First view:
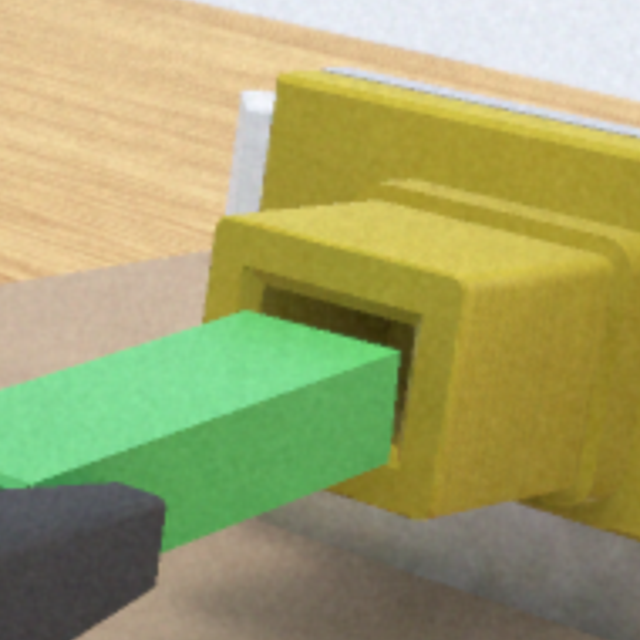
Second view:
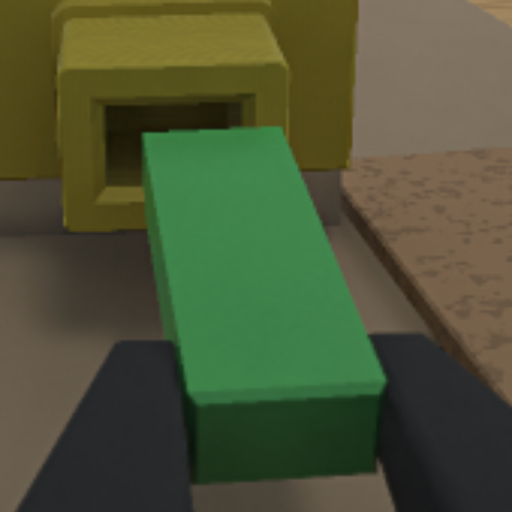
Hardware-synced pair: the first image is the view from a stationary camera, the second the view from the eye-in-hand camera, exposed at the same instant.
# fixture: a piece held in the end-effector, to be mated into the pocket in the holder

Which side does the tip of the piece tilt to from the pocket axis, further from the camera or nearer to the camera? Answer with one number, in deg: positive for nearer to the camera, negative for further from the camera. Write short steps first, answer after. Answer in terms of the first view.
If it were straight, the piece would be seen about 38° from end-on
It's seen about 38° from end-on
Its tail end leans 38 - 38 = 0°
So: 0
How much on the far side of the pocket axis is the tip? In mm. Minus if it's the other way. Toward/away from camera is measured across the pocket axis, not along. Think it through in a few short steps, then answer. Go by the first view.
The first view: tip at [321, 383], pocket at [319, 365]
The second view: tip at [210, 164], pocket at [174, 149]
Let g be the gap along the axis, d the offset away from the first view's camera, and s the offset downward in the first view
s ≈ 1.9 mm
In the first view it looks 0.0 mm out along the axis: 0.62 g + 0.79 d = 0.0
In the second view it looks 4.8 mm across the axis (right is positive): -0.97 d + 0.24 s = 4.8
Solving: g = 5.7 mm, d = -4.5 mm
So: -4.5
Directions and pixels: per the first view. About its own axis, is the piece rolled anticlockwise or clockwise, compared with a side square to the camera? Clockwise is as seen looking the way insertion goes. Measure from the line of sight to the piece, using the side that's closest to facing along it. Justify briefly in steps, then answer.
Across its tip, its midline runs from [317, 430] to [325, 336]
Square to the camera, that would run from [337, 429] to [305, 337]
So it's rolled about 29° clockwise
So: Clockwise
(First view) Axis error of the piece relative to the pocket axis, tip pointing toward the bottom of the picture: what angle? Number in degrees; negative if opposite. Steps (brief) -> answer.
Tip at [321, 383]
30 mm back along its center line: [138, 449]
If it were straight, that would be at [130, 415]
The difference has a component of 35.7 px toward the bottom of the picture
At about 10.4 px/mm, that's 35.7 / 10.4 = 3.4 mm
Its tail end leans asin(3.4 / 30) = 7° that way, so its tip points toward the top of the picture
So: -7
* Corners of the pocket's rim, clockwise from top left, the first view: [253, 285], [406, 327], [387, 448], [237, 401]
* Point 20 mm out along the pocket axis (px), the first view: [197, 384]
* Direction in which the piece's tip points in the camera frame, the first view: [0.69, -0.29, 0.67]
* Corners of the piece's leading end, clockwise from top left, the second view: [148, 135], [273, 129], [270, 192], [149, 198]
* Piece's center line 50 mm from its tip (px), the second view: [272, 387]
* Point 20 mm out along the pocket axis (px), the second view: [182, 204]
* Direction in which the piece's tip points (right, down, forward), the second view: [-0.06, -0.46, 0.88]
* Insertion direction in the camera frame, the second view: [-0.01, -0.37, 0.93]
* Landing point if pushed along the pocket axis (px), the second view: [207, 149]
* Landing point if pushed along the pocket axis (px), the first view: [356, 378]
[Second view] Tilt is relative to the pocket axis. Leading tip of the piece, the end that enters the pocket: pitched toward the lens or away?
Toward the lens
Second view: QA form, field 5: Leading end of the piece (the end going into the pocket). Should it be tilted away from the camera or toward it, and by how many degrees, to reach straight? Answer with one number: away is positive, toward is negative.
6°
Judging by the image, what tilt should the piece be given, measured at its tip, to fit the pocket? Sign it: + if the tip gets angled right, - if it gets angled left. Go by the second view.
2°
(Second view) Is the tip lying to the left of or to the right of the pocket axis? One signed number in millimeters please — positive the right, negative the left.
4.8
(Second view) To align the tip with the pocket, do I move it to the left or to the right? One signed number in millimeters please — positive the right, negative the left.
-4.8
